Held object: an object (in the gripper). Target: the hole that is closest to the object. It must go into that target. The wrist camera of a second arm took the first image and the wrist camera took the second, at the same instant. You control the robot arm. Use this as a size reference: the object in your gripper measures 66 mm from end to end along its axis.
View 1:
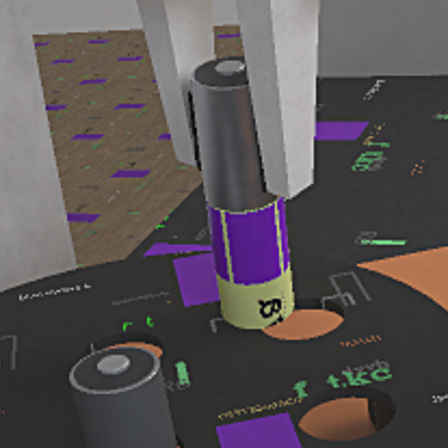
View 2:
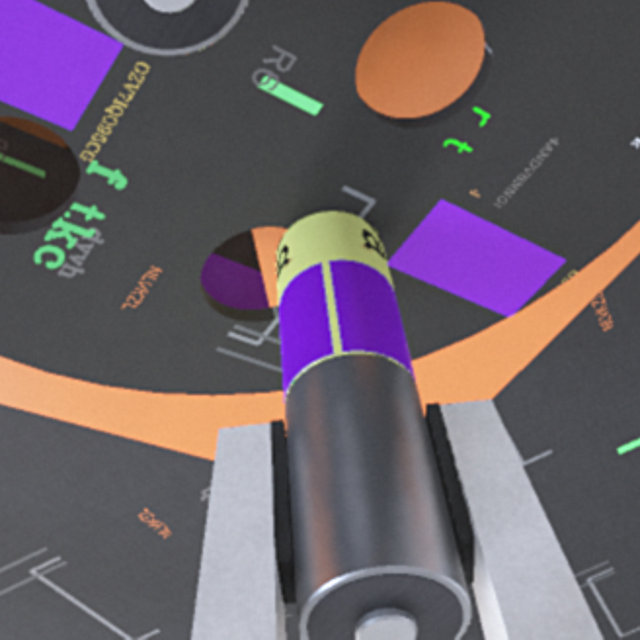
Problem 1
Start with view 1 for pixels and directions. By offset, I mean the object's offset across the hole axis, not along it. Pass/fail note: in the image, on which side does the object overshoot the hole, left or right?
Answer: Left

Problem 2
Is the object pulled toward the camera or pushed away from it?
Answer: pushed

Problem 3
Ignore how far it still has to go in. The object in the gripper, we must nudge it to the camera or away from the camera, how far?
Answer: To the camera, 5.9 mm.

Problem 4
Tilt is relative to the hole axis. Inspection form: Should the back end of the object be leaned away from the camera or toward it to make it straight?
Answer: The back end should be leaned 9° away from the camera.
